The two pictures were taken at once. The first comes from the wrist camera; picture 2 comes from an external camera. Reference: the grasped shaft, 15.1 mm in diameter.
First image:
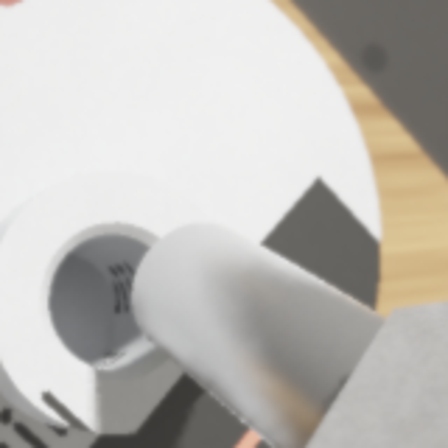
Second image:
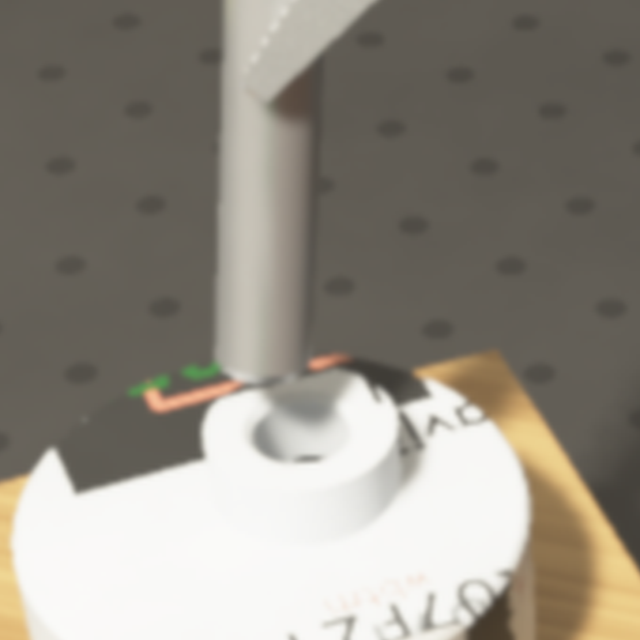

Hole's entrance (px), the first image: [116, 301]
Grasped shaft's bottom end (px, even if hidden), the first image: [189, 284]
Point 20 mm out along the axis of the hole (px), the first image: [177, 290]
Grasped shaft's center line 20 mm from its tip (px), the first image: [271, 342]
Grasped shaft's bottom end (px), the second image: [263, 371]
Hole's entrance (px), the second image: [300, 427]
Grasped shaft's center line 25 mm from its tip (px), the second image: [268, 219]
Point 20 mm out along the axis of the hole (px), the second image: [289, 329]
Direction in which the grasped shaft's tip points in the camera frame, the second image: [-0.10, 0.90, 0.42]
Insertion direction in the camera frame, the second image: [-0.02, 0.71, 0.70]
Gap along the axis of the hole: 10.8 mm
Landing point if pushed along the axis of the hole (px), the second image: [269, 423]
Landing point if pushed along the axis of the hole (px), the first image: [156, 290]

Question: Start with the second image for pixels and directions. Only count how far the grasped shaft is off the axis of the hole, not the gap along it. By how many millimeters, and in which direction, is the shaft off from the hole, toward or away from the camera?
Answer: 1.6 mm away from the camera

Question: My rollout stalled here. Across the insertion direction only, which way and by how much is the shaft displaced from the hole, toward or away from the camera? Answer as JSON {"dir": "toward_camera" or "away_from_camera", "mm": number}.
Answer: {"dir": "away_from_camera", "mm": 1.6}

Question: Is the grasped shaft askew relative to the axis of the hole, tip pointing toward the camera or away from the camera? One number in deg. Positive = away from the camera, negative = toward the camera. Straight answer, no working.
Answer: -18

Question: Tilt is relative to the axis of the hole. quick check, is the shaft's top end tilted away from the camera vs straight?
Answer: yes

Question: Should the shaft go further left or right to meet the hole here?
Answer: right

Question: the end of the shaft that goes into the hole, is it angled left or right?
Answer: left

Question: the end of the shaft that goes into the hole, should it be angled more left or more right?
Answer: right

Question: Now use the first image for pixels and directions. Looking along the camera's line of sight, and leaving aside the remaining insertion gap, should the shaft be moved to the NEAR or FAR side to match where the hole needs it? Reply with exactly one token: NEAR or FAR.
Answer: NEAR

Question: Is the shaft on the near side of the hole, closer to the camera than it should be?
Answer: No
